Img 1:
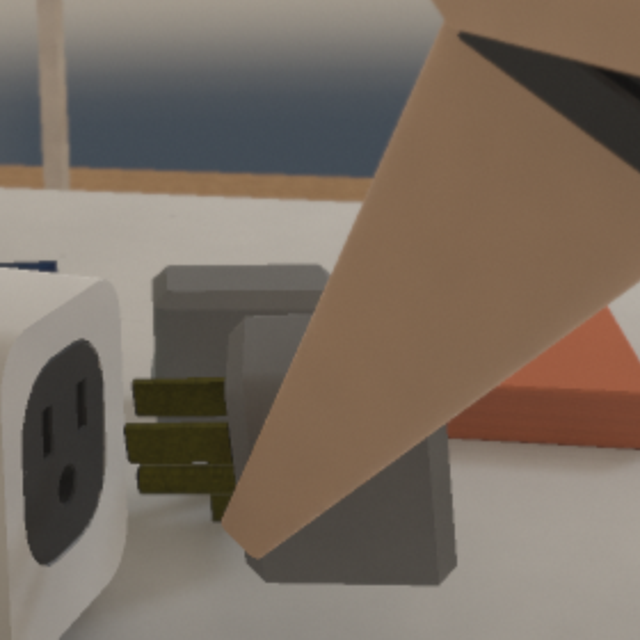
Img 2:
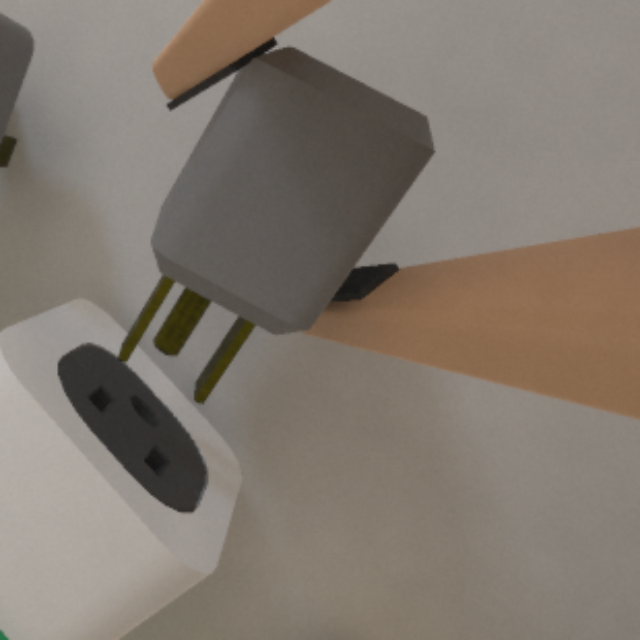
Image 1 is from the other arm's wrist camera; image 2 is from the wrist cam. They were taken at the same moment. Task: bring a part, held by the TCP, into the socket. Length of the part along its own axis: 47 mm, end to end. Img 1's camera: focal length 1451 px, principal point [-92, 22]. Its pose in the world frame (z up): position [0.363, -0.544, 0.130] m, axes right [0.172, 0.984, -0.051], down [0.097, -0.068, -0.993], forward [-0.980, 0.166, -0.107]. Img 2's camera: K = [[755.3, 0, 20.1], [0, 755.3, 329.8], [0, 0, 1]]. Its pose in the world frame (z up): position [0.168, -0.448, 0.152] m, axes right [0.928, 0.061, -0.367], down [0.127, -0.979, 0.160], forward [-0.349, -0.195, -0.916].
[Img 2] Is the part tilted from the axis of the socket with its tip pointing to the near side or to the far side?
Far side
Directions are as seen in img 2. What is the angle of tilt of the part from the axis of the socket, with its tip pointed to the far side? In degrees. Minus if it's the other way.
5
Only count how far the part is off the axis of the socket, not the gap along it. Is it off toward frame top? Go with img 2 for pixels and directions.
Yes
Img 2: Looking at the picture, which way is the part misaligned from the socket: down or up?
Up
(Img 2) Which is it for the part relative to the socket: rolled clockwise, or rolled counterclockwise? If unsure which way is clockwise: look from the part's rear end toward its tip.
Counterclockwise
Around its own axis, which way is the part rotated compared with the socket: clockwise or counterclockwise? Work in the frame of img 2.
Counterclockwise
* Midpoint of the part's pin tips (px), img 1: [133, 448]
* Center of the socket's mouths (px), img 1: [66, 450]
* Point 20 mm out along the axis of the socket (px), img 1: [184, 471]
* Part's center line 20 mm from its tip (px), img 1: [261, 447]
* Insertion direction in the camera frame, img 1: [-0.85, -0.01, 0.52]
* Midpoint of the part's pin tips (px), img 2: [162, 362]
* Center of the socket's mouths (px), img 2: [137, 420]
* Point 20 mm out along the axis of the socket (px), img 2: [231, 340]
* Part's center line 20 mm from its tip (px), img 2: [230, 253]
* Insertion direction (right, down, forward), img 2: [-0.66, 0.65, 0.38]
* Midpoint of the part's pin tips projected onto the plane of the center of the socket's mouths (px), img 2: [118, 401]
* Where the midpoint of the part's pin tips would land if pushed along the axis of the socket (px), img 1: [77, 438]
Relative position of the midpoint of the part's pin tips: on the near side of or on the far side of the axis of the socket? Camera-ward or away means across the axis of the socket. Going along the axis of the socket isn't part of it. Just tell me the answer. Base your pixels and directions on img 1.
Far side
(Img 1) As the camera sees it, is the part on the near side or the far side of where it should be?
the far side
